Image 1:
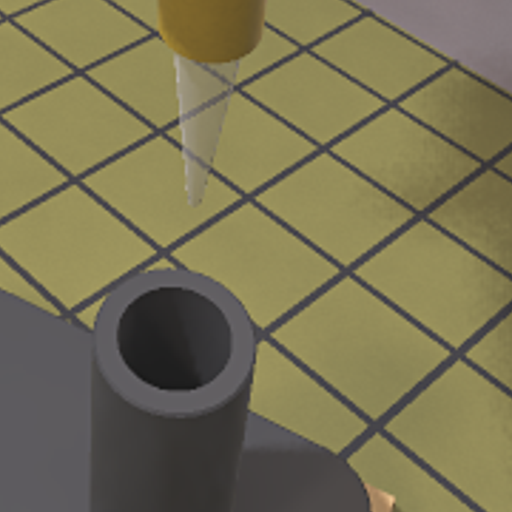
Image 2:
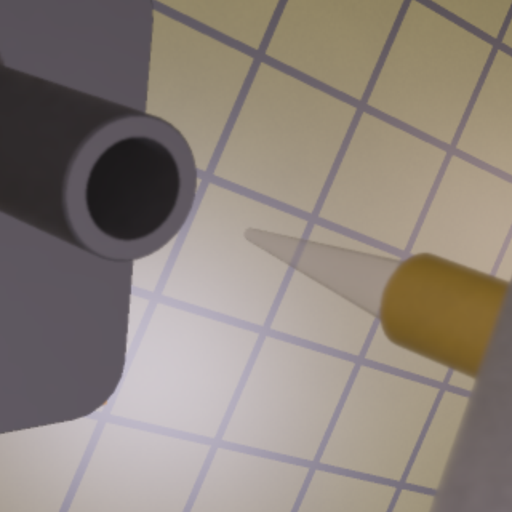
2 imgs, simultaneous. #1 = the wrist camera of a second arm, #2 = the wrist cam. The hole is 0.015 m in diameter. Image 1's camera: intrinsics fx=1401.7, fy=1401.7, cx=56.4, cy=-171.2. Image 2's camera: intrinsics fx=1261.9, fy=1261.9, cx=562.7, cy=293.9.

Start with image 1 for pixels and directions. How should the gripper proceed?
It's lined up and straight, so push it straight in.
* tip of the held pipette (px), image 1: (194, 201)
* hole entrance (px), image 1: (174, 337)
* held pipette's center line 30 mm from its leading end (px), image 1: (210, 25)
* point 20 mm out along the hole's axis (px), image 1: (182, 245)
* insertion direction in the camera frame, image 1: [0.01, 0.78, 0.62]
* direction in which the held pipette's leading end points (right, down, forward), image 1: [0.01, 0.78, 0.62]
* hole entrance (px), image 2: (134, 189)
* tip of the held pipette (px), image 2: (248, 233)
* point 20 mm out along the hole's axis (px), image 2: (222, 223)
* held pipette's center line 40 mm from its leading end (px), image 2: (479, 325)
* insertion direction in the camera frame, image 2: [-0.77, -0.28, 0.57]
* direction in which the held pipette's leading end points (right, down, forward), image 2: [-0.77, -0.28, 0.57]
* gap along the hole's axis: 27.4 mm
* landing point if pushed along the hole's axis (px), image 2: (125, 185)
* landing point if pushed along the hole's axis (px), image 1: (183, 330)
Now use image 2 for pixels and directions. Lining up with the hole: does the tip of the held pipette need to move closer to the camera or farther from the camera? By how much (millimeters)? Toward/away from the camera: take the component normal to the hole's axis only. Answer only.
farther, 1.5 mm
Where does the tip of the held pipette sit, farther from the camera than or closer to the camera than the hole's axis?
closer
